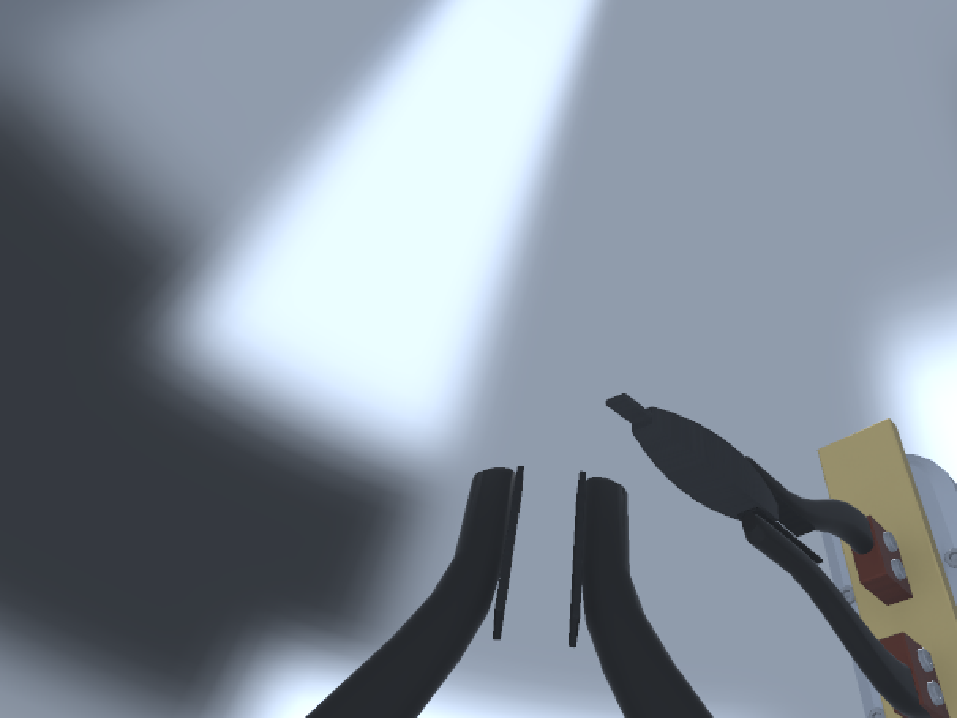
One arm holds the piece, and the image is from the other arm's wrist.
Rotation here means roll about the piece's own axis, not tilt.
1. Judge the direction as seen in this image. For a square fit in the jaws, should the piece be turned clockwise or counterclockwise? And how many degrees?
Counterclockwise, 9°

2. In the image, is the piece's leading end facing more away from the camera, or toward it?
Toward
